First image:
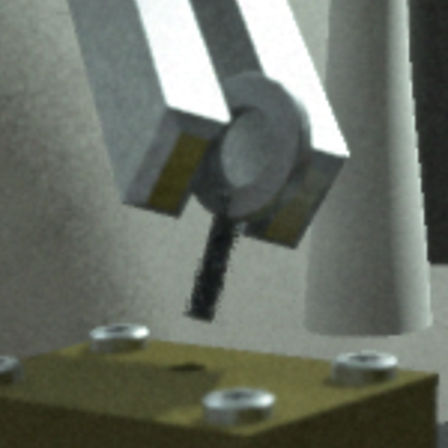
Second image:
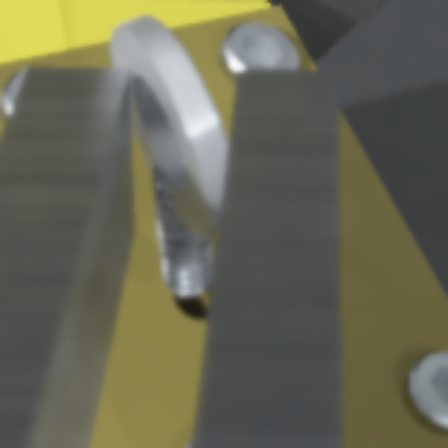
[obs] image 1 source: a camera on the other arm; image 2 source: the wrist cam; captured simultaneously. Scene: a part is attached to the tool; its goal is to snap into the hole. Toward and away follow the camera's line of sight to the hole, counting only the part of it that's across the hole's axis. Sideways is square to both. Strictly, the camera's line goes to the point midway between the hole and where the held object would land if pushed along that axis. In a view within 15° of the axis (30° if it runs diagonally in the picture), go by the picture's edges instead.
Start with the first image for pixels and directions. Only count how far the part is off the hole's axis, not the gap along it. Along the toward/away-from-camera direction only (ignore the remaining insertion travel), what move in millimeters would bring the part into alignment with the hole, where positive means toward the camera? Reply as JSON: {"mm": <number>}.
{"mm": 2}
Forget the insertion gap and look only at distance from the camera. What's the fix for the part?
Move it toward the camera.
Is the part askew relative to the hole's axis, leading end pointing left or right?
left
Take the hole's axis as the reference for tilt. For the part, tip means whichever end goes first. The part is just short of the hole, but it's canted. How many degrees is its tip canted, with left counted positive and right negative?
+18°
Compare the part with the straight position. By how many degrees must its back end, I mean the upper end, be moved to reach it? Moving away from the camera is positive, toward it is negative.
-7°
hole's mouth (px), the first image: (186,367)
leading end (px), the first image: (198,319)
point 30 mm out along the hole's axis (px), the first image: (177,83)
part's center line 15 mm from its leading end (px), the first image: (237,183)
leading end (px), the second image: (188,275)
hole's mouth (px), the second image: (198,297)
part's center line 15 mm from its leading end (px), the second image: (177,158)
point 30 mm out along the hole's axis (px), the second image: (321,74)
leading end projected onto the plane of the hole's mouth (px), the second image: (171,307)
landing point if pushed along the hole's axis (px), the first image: (200,363)
